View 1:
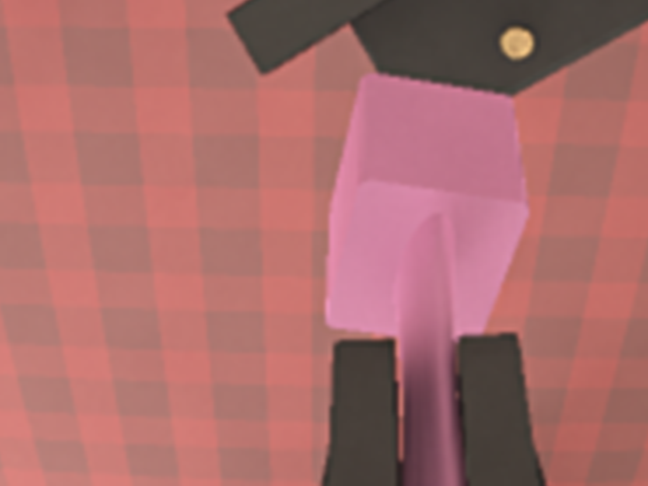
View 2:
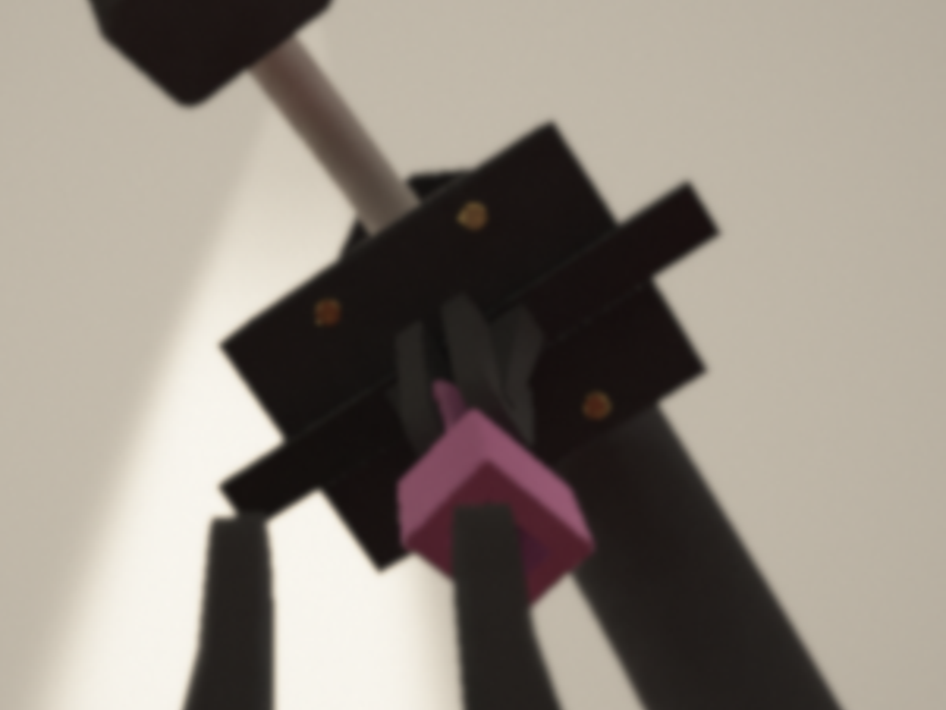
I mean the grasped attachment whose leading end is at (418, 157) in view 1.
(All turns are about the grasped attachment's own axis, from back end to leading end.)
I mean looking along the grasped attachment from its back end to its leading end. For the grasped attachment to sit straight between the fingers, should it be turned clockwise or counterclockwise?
Counterclockwise
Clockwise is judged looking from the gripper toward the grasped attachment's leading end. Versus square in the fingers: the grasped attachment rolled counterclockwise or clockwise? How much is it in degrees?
Clockwise, 15°
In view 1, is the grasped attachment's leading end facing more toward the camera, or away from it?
Away
